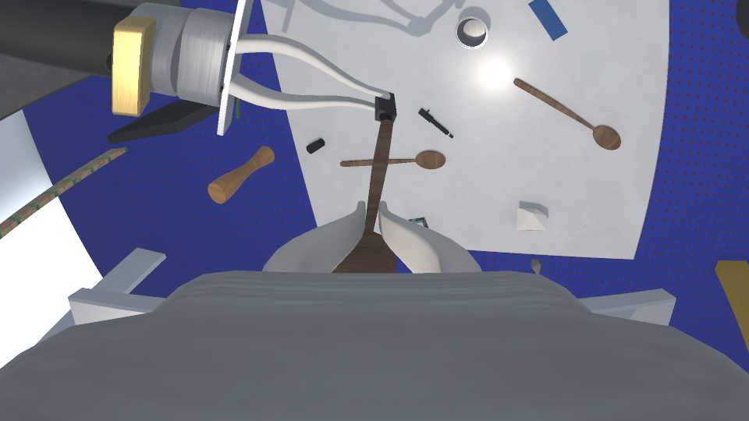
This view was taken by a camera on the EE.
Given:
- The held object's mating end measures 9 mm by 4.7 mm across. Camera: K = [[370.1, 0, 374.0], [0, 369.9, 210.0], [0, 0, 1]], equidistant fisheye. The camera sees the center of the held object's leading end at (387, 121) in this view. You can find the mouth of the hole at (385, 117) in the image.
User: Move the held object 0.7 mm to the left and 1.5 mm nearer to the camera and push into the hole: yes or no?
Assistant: No. That move goes the wrong way. Tilt the held object's back end 6° to the right, pivoting on its leading end. Roll it 19° clockwise, as seen from its back end. Shift the held object 0.7 mm to the left and 1.5 mm further from the camera. Then slide it straight in.
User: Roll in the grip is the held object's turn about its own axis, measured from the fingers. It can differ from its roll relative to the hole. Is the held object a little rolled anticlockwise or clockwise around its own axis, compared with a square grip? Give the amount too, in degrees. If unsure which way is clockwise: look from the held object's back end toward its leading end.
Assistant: 0°
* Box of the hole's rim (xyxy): [378, 112, 393, 122]
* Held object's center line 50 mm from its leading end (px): (381, 157)
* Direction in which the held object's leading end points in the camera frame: [0.10, -0.63, 0.77]
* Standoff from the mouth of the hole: 10.0 mm
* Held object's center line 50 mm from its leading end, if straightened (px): (389, 158)
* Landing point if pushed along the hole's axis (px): (386, 115)
